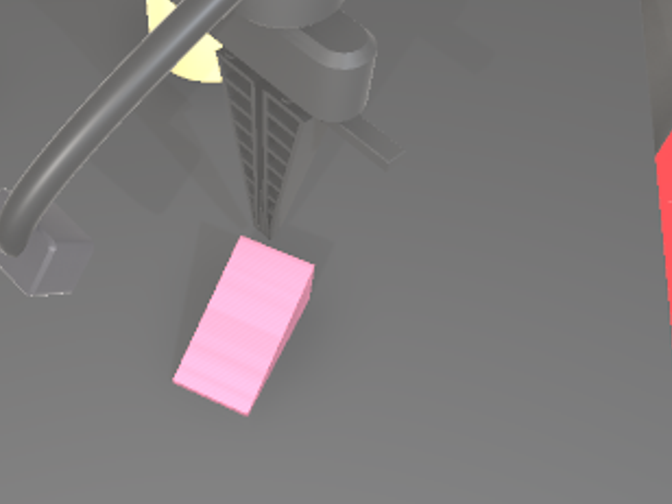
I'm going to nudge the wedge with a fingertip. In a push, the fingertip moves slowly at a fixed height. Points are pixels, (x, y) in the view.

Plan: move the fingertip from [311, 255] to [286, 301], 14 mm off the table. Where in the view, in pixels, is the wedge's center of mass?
[252, 313]

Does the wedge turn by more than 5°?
Yes.
